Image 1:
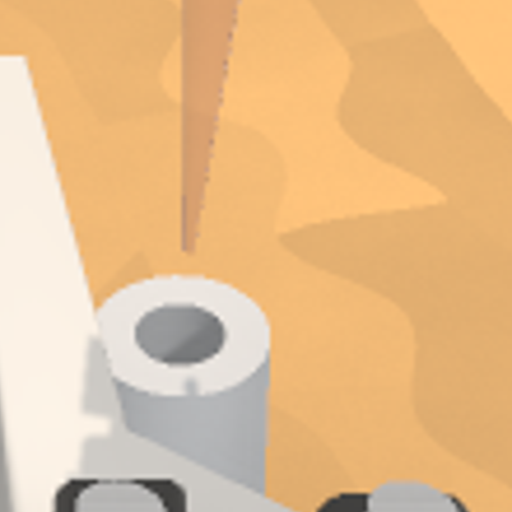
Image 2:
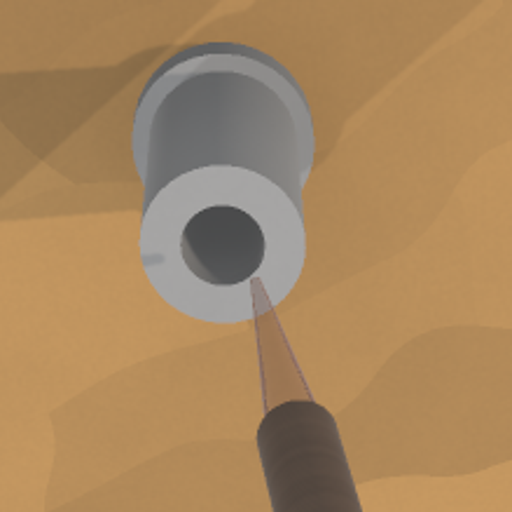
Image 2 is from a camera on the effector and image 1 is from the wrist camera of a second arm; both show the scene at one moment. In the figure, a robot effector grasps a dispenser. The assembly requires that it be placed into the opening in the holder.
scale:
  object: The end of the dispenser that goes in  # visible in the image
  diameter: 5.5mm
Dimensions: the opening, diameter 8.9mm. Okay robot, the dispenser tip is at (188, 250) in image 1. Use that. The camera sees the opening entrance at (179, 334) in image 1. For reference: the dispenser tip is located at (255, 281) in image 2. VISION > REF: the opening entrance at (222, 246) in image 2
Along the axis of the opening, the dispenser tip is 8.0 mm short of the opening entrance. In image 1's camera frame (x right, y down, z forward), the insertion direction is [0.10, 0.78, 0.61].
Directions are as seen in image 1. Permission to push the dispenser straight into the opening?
Not yet. Swing the dispenser's tail end 4° left and 6° to the near side, pivoting on its tip. Move the dispenser 3.3 mm to the near side. Then guide it straight in.
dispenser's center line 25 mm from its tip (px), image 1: (208, 23)
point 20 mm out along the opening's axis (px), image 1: (180, 175)
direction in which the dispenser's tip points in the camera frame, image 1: [0.02, 0.84, 0.54]
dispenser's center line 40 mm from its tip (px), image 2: (311, 488)
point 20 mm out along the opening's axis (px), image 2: (222, 324)
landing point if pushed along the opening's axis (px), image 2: (254, 251)
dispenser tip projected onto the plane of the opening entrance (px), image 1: (187, 311)
